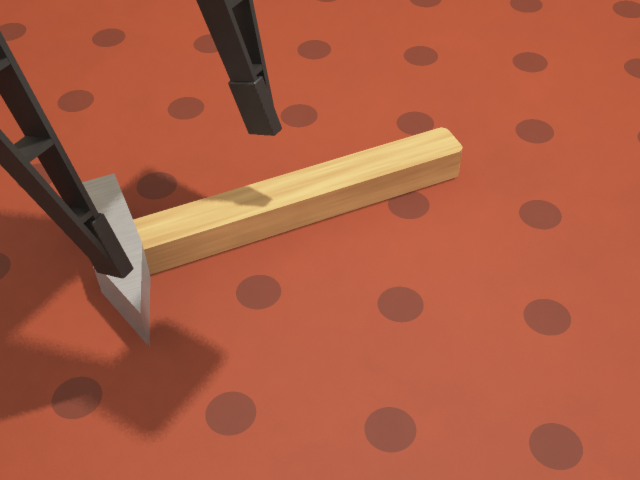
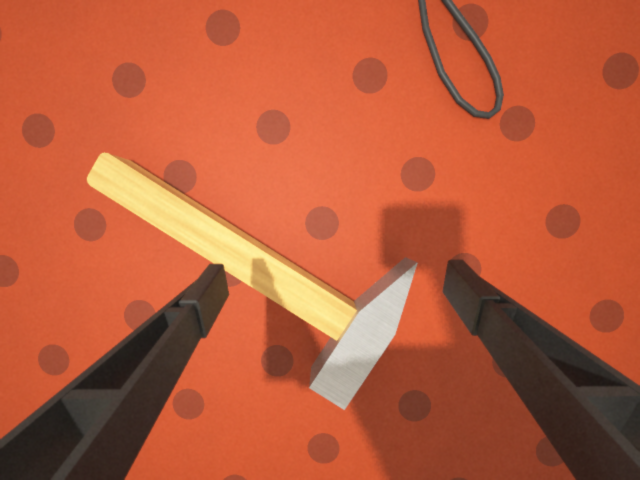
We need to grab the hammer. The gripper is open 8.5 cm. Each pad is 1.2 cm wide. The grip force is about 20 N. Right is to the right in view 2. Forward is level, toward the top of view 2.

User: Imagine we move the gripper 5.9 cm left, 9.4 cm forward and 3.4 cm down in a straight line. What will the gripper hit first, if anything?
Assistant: Nothing
